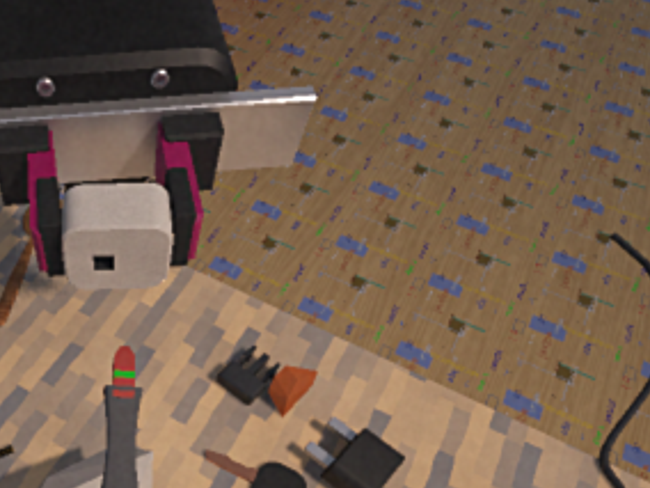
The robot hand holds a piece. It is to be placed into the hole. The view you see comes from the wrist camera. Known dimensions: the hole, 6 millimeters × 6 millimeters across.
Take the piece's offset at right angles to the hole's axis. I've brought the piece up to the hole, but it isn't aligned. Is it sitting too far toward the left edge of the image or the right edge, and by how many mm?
The right edge, 5 mm
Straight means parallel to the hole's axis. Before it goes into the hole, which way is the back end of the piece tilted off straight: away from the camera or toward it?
The back end is tilted 9° away from the camera.
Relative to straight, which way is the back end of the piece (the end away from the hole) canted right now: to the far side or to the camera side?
Far side
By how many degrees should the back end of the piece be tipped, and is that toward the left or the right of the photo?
3°, toward the right.
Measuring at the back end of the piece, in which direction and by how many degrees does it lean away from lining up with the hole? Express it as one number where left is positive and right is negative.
+3°
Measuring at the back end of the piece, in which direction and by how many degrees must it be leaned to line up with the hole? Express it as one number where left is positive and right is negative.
-3°
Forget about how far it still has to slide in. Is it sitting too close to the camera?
No
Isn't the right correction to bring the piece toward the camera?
Yes
